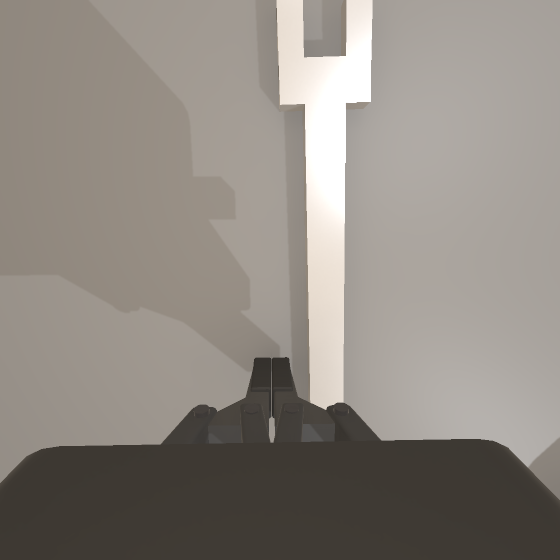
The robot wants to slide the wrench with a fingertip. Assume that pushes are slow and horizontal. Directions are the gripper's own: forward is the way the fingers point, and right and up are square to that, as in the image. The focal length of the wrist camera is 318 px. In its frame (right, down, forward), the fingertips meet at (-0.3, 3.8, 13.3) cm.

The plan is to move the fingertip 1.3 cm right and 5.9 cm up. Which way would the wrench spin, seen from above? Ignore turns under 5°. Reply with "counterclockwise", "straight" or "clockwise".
straight

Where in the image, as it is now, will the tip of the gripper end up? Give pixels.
(304, 228)
